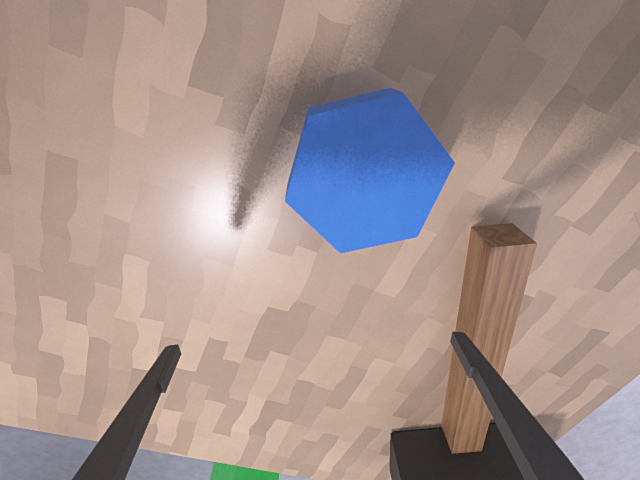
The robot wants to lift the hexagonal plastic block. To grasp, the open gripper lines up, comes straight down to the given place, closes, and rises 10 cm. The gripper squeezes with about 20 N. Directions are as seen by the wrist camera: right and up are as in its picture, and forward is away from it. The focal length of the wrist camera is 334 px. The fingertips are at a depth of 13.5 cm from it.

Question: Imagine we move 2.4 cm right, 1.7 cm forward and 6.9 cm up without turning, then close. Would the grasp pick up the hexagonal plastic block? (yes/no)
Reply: yes

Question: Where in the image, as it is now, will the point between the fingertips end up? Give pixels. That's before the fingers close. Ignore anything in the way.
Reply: [369, 178]
